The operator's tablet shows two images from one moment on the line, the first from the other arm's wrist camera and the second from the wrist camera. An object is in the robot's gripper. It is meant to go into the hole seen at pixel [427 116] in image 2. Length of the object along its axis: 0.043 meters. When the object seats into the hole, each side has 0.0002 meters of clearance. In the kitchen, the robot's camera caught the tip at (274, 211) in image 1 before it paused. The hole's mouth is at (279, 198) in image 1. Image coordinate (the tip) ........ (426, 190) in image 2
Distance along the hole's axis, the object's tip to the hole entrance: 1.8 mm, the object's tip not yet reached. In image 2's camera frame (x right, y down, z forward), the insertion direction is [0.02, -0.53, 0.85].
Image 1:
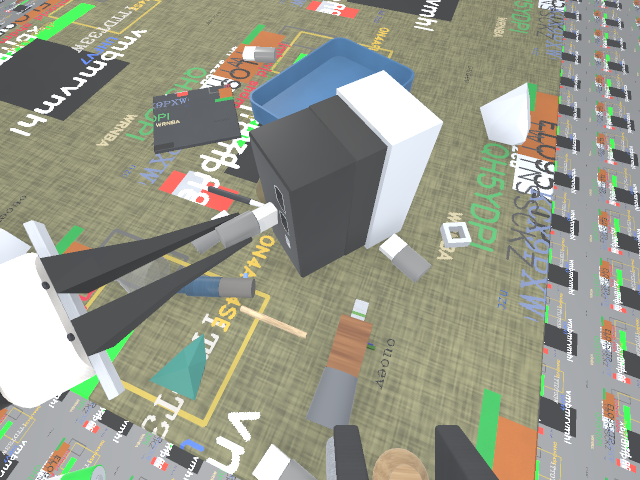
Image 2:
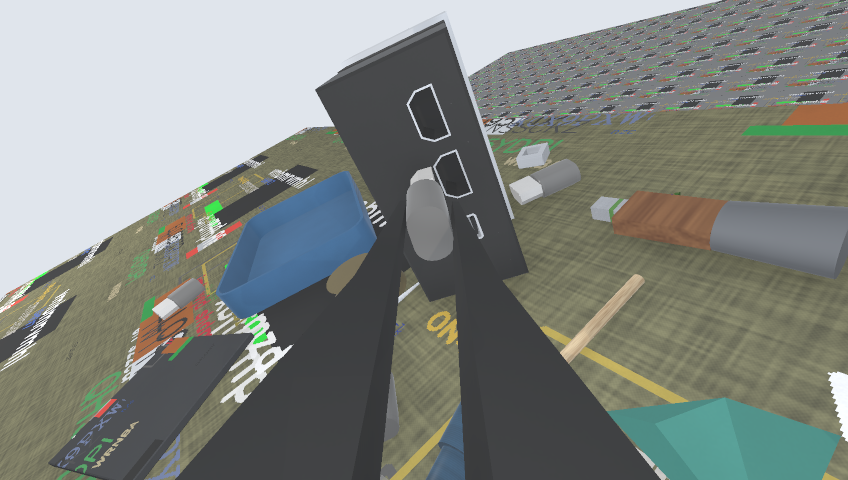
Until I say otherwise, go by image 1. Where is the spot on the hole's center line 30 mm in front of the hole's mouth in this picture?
(237, 218)
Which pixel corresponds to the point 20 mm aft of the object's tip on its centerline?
(250, 224)
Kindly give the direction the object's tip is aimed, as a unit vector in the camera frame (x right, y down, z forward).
[0.82, -0.48, 0.32]
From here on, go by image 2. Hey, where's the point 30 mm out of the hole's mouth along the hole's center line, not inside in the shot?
(426, 138)
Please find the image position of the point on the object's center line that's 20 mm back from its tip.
(428, 208)
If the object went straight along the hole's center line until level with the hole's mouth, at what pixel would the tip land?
(426, 188)
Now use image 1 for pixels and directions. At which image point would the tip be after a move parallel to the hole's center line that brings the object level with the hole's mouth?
(276, 210)
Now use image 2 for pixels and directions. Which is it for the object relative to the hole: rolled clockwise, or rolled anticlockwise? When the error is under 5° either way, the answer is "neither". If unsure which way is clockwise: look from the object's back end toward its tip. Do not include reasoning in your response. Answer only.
clockwise
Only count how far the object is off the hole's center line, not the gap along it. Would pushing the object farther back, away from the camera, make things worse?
Yes
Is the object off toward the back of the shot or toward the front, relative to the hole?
Toward the back
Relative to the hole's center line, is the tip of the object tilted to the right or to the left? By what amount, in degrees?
3° left
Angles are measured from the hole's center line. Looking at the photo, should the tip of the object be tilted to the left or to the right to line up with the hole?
To the right.
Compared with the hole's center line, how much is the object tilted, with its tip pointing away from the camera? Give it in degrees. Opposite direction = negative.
+4
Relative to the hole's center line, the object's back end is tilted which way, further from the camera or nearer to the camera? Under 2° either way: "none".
nearer
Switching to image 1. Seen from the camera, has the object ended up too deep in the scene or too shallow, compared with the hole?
Too deep
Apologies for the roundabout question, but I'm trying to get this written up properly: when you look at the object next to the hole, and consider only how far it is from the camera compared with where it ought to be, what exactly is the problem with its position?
It's too far from the camera
